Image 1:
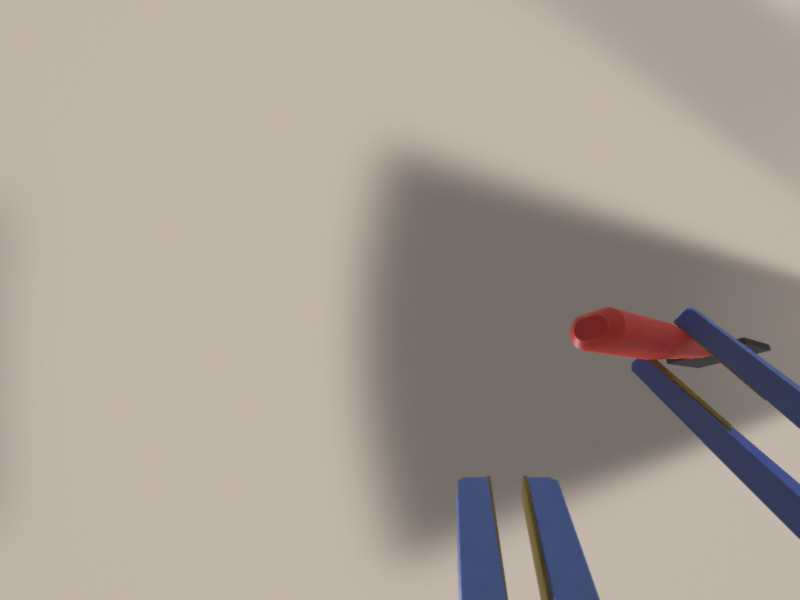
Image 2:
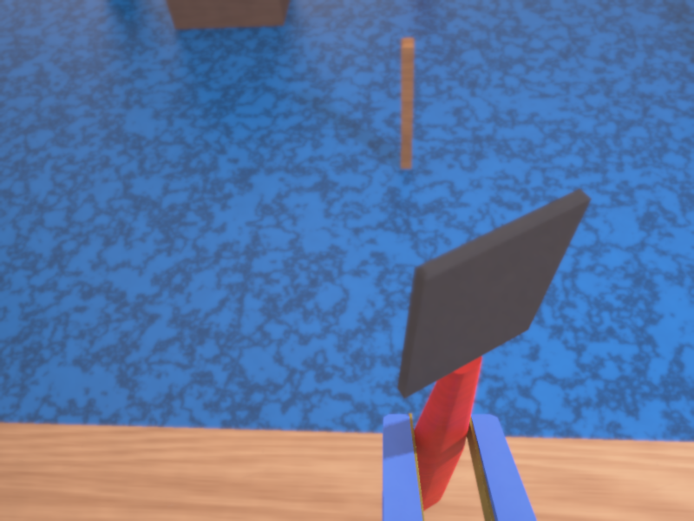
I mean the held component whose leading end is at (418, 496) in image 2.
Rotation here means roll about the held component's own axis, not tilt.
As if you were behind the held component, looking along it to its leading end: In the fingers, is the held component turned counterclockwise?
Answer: Yes
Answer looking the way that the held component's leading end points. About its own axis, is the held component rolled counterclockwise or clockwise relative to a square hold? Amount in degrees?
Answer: Counterclockwise, 30 degrees
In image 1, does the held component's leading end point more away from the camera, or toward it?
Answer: Toward
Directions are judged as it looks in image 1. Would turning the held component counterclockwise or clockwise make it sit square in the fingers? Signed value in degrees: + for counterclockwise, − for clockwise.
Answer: 30
